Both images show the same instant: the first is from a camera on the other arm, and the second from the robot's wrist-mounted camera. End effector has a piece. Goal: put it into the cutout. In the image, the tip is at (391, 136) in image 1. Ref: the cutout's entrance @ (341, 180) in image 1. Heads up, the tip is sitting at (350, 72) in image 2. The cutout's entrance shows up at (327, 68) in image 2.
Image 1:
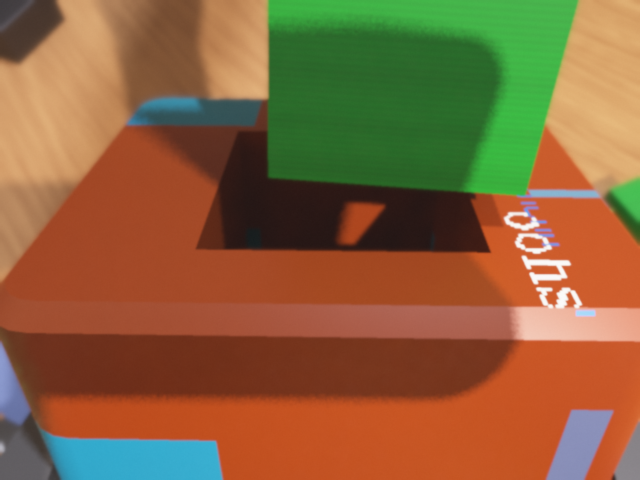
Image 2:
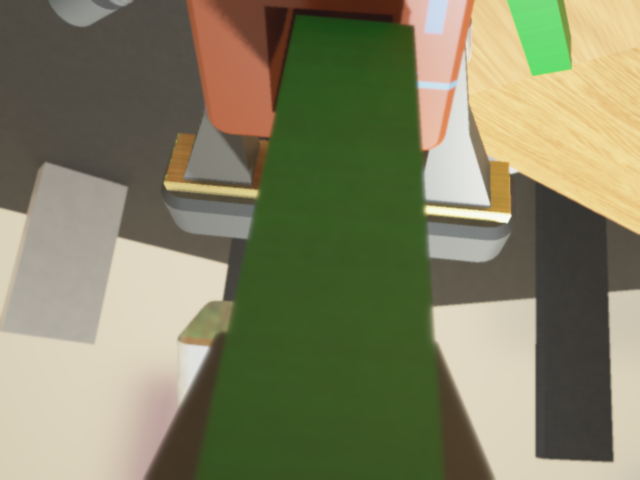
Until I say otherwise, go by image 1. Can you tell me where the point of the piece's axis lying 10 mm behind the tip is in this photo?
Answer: (402, 47)
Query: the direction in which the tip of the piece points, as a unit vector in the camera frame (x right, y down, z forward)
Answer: [-0.05, 0.84, 0.54]
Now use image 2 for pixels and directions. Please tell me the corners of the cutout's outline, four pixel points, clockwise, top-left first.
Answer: (264, 5), (394, 14), (383, 121), (272, 112)
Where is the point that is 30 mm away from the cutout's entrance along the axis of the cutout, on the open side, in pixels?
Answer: (309, 152)
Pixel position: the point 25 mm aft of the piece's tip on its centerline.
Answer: (344, 142)
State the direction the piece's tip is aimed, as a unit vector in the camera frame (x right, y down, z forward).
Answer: [0.07, -0.74, 0.66]
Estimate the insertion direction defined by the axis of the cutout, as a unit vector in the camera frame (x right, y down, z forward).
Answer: [0.12, -0.75, 0.65]
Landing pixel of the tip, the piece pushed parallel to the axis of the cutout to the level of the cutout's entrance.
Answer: (352, 61)
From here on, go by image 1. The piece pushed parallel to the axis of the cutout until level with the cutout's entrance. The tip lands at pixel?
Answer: (388, 172)
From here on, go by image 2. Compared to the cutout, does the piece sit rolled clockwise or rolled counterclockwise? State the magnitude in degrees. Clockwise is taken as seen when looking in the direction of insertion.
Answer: 2.3 degrees clockwise
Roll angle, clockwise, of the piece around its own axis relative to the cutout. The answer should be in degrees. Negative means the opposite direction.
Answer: 2.3
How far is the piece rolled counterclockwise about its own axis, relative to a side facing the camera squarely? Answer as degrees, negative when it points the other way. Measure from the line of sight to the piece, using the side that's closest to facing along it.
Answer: -0.9
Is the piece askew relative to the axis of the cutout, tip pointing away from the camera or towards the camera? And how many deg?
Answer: 1.5 degrees away
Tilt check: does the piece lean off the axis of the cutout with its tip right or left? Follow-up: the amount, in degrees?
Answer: 2.7 degrees left
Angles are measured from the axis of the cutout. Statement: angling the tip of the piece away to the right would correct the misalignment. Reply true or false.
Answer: true
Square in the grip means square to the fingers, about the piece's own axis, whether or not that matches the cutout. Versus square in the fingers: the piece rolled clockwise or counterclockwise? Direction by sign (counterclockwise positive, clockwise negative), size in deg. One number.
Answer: -2.1
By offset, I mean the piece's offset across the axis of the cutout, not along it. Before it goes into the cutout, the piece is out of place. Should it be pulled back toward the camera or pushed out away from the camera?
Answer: Pushed out
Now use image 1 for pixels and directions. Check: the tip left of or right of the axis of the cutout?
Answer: right
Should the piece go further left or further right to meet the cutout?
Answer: left
